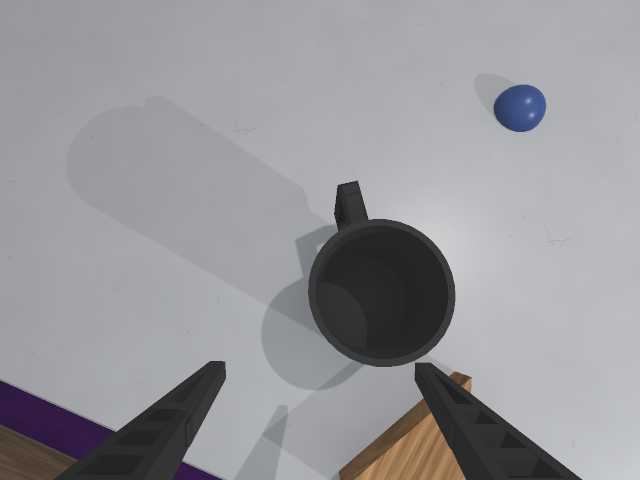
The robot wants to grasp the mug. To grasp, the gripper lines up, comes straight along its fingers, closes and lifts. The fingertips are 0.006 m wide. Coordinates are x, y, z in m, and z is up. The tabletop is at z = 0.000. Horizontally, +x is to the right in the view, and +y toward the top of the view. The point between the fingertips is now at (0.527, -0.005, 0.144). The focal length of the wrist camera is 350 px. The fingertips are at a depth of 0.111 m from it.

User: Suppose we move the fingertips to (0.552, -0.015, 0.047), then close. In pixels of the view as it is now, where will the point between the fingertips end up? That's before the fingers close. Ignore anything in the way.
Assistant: (362, 366)

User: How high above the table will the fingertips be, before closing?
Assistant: 0.047 m

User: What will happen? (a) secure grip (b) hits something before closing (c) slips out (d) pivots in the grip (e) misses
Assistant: e

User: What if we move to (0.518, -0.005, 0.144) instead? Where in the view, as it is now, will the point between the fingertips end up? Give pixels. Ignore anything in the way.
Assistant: (291, 370)

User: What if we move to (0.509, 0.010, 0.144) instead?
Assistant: (266, 323)

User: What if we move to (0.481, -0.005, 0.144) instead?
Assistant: (175, 370)

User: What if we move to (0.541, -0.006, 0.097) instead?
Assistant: (351, 358)

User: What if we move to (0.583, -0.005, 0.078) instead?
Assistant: (430, 353)

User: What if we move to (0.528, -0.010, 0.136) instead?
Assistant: (324, 381)
